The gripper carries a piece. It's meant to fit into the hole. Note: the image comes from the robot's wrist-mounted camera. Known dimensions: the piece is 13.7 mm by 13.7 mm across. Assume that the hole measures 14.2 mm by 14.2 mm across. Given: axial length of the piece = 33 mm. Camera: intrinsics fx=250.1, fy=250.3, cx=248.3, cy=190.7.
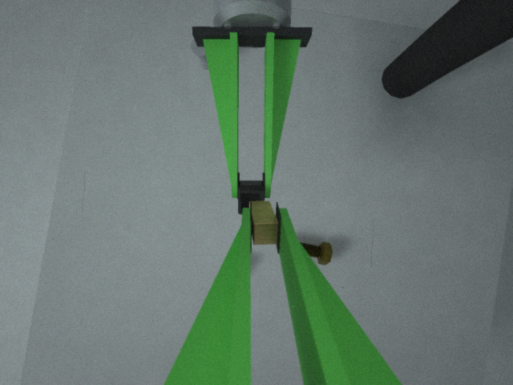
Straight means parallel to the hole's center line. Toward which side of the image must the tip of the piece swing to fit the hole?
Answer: Right

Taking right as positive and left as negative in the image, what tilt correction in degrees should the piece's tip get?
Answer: 5°

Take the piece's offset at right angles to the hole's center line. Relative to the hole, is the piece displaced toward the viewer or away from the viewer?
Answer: Away from the viewer

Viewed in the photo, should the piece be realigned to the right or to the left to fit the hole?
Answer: Left

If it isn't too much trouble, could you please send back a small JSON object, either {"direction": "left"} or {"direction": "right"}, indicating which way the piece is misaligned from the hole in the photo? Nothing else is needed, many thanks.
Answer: {"direction": "right"}

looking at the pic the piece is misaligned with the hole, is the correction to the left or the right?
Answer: to the left
